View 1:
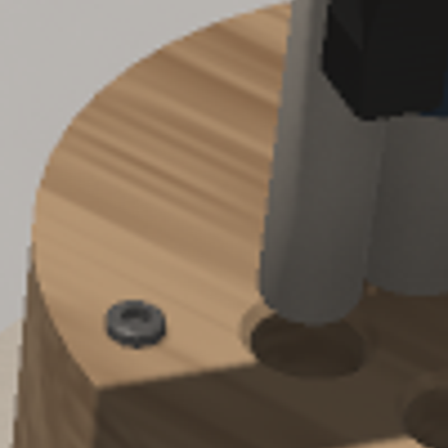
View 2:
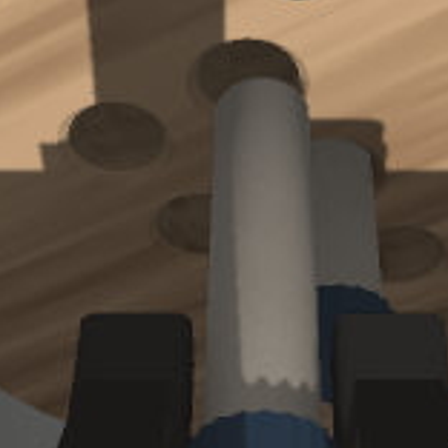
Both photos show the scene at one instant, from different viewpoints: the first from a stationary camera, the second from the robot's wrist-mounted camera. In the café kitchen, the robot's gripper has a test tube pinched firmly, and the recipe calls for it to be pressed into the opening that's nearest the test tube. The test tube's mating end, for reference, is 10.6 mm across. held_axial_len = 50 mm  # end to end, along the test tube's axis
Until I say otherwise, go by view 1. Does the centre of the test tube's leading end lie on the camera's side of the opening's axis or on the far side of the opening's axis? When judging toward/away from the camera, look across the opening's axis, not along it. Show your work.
View 1: leading end at (308, 295), opening at (309, 335)
View 2: leading end at (262, 108), opening at (248, 84)
Let g be the gap along the axis, d the offset away from view 1's camera, and s the offset to the right in view 1
s ≈ -0.6 mm
In view 1 it looks 4.0 mm out along the axis: 0.8 g + 0.6 d = 4.0
In view 2 it looks 1.6 mm across the axis (right is positive): 0.89 d - 0.46 s = 1.6
Solving: g = 3.9 mm, d = 1.5 mm
Answer: far side
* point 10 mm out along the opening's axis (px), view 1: (320, 255)
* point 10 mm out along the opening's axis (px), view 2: (247, 146)
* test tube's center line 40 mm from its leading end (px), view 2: (262, 415)
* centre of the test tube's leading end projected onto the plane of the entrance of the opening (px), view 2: (262, 85)
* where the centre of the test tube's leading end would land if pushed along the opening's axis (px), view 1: (304, 325)
